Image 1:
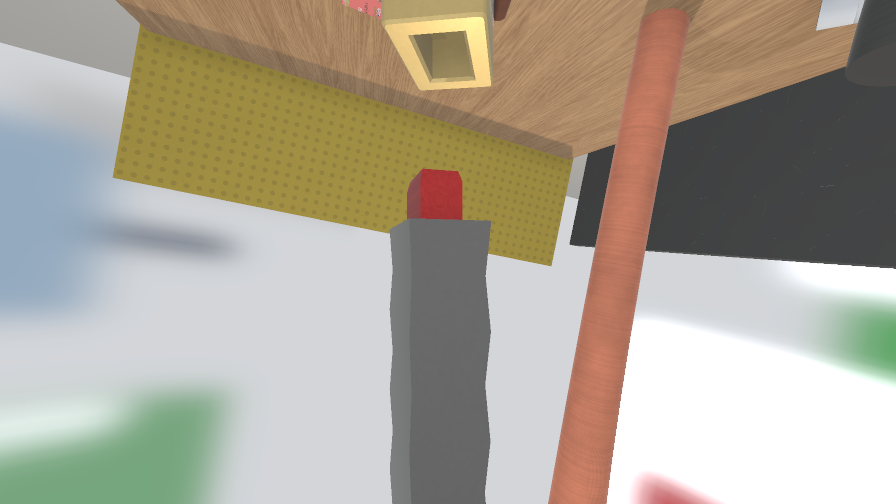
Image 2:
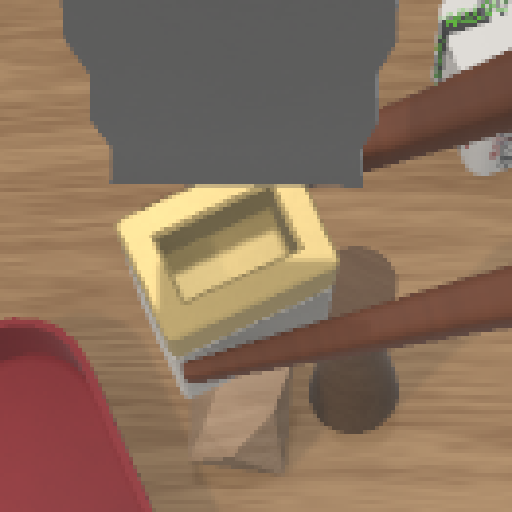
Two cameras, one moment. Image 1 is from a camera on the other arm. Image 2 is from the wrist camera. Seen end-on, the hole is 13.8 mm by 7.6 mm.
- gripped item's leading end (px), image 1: [432, 177]
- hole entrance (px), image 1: [445, 60]
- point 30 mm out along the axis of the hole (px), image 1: [444, 240]
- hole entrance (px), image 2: [227, 242]
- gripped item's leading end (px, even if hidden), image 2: [239, 154]
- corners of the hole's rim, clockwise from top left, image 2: [155, 237], [269, 184], [298, 247], [184, 299]
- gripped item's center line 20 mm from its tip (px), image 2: [235, 67]
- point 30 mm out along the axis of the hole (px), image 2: [218, 141]
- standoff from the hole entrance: 19.9 mm
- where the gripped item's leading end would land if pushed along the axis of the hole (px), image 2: [242, 219]
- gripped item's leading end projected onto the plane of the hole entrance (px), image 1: [432, 52]

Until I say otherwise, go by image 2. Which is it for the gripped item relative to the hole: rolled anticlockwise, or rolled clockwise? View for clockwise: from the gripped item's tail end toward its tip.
clockwise

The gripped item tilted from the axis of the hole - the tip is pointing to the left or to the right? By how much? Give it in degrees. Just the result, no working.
0 degrees

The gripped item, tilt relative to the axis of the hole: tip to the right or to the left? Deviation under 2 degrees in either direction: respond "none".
none

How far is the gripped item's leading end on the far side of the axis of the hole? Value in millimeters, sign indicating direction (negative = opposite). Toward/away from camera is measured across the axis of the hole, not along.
2.4

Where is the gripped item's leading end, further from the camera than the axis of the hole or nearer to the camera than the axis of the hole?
further

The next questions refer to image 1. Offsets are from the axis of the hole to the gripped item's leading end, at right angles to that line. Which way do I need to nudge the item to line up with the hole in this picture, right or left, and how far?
Right, 2.1 mm
